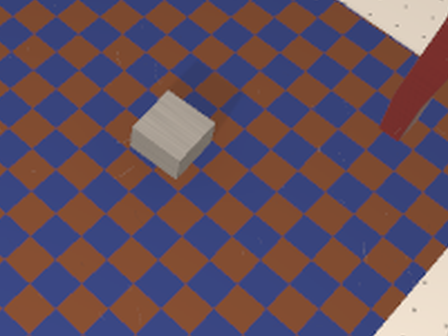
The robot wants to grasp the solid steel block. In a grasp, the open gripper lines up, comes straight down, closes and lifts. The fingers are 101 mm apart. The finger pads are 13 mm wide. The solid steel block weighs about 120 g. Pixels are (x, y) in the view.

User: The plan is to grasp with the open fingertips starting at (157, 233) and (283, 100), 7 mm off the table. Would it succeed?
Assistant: No.
